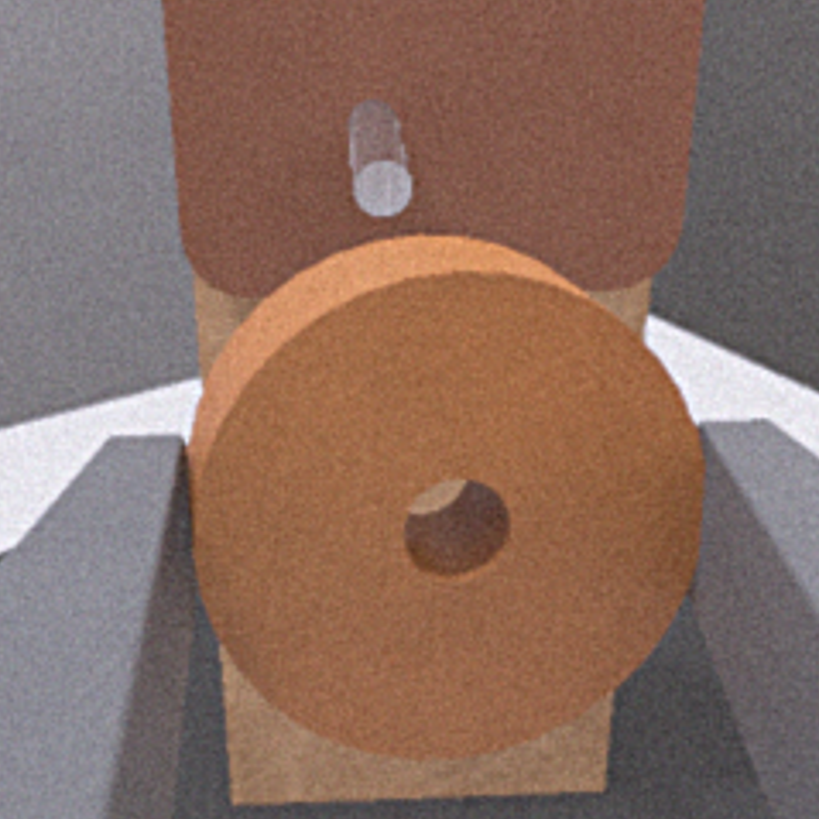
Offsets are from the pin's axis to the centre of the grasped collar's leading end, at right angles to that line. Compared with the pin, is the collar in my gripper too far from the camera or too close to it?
It's too close to the camera.
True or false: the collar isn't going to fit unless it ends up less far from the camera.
False
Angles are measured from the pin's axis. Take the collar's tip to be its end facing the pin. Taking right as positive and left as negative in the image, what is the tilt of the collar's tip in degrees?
-8.0°
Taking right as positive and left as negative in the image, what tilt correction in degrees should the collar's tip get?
8.0°
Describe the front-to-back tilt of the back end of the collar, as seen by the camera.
Leaning toward the camera
